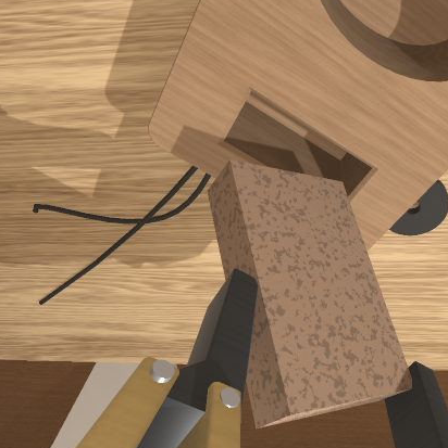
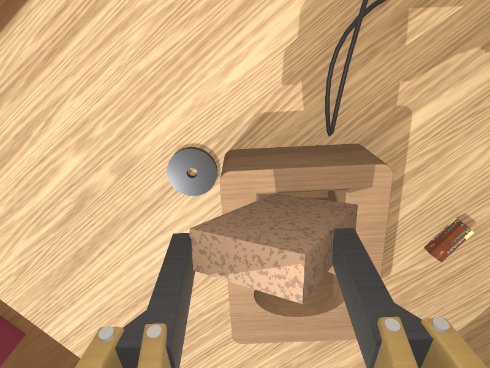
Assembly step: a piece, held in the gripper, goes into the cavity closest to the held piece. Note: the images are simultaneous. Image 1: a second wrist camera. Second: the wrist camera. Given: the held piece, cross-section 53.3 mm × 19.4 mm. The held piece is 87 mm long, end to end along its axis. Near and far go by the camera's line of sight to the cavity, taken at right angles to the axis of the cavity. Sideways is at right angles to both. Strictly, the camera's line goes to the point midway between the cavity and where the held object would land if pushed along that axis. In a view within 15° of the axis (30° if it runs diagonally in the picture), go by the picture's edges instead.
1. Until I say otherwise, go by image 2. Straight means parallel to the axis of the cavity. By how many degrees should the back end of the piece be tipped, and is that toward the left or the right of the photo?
24°, toward the right.
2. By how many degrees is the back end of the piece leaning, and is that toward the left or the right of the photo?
24°, toward the left.
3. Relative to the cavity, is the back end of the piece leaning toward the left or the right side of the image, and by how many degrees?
Toward the left side, 24 degrees
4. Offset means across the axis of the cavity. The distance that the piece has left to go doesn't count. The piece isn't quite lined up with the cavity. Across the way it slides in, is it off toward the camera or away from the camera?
toward
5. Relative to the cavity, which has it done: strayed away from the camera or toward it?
toward
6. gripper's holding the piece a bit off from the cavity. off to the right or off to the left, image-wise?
to the right
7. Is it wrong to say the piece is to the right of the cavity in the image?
No
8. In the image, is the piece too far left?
No
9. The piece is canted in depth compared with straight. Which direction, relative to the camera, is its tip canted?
Away from the camera
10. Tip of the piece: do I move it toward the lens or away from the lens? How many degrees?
Toward the lens, 23°
